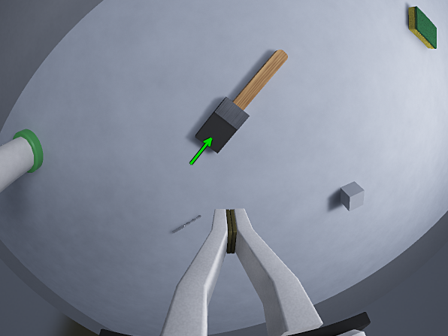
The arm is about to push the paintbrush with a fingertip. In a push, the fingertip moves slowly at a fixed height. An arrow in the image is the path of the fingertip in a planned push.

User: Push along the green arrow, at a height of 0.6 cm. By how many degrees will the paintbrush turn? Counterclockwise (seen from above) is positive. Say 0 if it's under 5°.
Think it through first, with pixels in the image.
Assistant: The push goes from [191, 163] to [210, 138].
In the image, it goes mostly up.
The center of mass is at [238, 105].
The push's line passes through the center of mass.
Pushing up, through the center of mass, slides it with almost no turn.
Answer: 0
